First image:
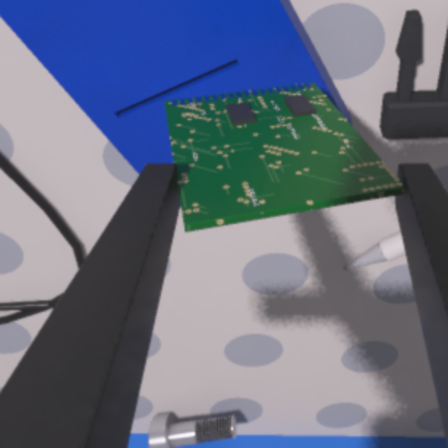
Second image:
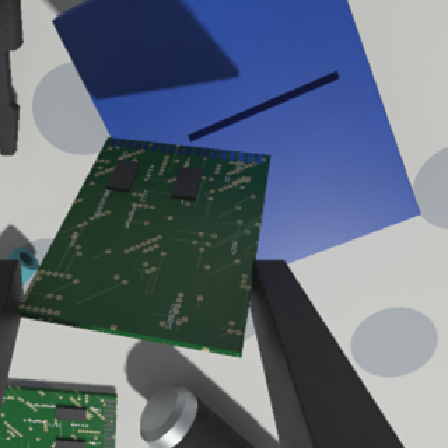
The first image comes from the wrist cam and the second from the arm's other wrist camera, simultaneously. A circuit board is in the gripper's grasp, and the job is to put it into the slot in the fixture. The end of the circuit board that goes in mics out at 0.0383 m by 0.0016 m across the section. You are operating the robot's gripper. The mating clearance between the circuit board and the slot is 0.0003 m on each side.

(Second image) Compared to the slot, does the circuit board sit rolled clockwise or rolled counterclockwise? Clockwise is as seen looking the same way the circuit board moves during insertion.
Clockwise
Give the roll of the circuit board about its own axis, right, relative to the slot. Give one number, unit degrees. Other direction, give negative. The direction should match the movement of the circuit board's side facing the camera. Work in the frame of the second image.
26
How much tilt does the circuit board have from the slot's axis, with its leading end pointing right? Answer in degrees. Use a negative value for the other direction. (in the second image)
15
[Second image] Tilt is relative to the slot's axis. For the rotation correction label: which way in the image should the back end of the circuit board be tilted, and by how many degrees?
Right, 15°
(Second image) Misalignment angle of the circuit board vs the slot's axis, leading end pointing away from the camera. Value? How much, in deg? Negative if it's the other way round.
-11
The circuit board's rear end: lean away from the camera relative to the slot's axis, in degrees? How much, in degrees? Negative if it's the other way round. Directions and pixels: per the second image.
11
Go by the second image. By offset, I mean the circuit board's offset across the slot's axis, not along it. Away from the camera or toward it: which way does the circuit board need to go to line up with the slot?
toward
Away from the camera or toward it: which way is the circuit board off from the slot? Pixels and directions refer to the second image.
away
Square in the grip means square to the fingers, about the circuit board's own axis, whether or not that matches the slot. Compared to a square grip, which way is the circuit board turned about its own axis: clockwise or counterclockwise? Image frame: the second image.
Counterclockwise
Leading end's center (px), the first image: (241, 94)
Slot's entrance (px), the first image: (175, 89)
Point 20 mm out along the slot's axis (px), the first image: (167, 136)
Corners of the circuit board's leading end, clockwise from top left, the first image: (164, 100), (313, 82), (313, 87), (164, 106)
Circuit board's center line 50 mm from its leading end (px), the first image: (291, 192)
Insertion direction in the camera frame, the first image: [-0.05, -0.58, 0.82]
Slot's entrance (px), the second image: (261, 107)
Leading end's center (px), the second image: (187, 148)
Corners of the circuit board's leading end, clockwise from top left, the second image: (108, 136), (270, 154), (270, 160), (108, 142)
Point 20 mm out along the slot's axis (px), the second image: (274, 132)
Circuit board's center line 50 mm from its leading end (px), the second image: (132, 309)
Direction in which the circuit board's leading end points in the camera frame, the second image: [0.25, -0.59, 0.77]
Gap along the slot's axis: 12.3 mm
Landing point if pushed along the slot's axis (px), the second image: (186, 131)
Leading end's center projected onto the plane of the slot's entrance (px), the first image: (241, 67)
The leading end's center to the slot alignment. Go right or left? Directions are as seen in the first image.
Left
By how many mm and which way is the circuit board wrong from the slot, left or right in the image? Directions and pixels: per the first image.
17.1 mm right
